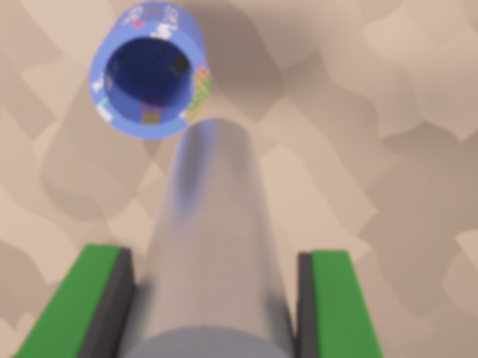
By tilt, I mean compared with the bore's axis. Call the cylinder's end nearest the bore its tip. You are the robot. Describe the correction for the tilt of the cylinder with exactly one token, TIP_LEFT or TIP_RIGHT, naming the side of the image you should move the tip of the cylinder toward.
TIP_LEFT
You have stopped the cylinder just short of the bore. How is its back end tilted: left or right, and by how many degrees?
Left, 4°
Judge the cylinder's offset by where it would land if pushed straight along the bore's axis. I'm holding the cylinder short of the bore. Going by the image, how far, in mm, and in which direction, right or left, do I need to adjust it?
19.0 mm, left
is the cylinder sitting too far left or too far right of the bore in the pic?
too far right
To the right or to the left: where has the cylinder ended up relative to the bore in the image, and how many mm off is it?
To the right, 19.0 mm
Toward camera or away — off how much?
17.4 mm away from the camera.
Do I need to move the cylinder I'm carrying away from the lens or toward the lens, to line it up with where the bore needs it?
I need to move it toward the lens.
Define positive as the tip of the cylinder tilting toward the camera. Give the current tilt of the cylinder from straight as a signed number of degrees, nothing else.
-5
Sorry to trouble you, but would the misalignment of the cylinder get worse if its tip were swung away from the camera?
Yes
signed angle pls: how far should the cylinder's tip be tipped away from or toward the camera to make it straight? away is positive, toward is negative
-5°
